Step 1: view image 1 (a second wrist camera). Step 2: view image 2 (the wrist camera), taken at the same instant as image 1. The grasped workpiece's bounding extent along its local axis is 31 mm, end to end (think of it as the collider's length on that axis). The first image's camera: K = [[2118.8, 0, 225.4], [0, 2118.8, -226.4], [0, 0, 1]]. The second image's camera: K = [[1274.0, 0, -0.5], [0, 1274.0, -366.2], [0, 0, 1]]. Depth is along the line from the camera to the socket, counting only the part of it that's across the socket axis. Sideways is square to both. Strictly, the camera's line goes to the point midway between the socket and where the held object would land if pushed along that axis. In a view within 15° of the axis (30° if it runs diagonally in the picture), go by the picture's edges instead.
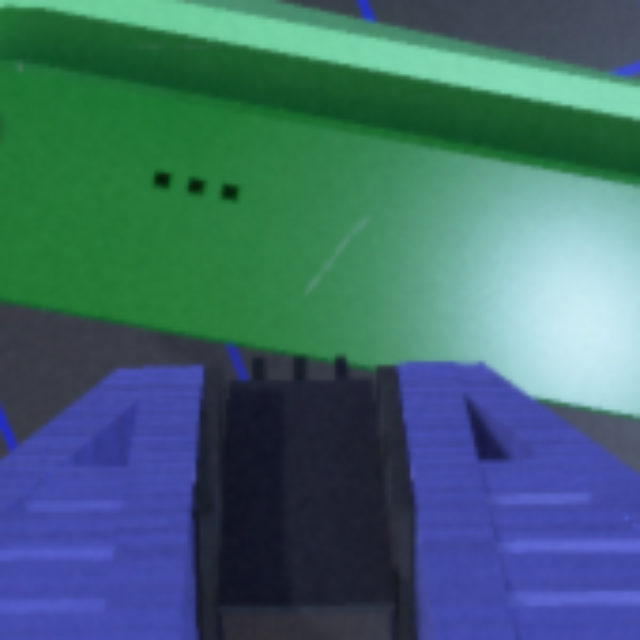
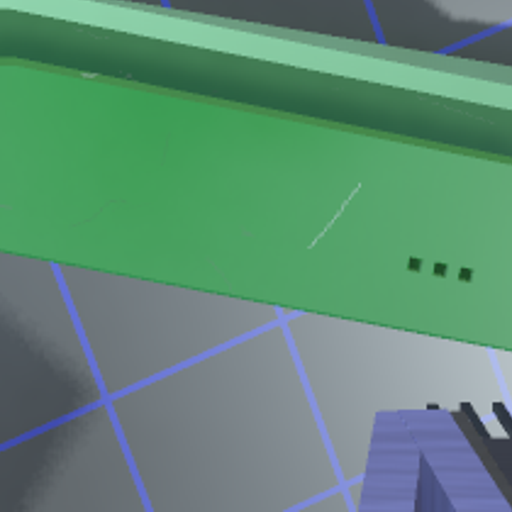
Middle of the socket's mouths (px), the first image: (196, 187)
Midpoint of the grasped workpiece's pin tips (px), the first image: (299, 362)
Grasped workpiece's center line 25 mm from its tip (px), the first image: (305, 579)
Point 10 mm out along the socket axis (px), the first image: (190, 239)
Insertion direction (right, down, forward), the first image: [0.02, -0.17, 0.99]
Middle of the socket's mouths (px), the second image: (440, 269)
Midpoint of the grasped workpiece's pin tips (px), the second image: (464, 407)
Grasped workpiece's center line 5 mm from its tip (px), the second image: (491, 451)
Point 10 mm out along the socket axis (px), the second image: (482, 329)
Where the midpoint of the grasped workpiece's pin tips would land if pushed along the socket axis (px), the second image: (365, 246)
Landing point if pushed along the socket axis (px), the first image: (296, 216)

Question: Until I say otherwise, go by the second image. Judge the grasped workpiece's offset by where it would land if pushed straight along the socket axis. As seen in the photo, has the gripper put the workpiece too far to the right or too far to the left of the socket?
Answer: It has put it too far to the left.

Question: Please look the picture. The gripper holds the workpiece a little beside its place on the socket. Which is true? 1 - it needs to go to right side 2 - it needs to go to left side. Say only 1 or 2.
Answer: 1

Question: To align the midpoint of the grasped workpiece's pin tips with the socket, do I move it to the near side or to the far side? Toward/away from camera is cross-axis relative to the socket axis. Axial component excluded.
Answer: Far side

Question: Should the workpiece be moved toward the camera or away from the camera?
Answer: away from the camera

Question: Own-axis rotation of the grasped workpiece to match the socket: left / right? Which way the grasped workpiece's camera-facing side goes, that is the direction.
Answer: Right

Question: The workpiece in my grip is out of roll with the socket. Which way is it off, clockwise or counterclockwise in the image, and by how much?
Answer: Counterclockwise, by 12°.
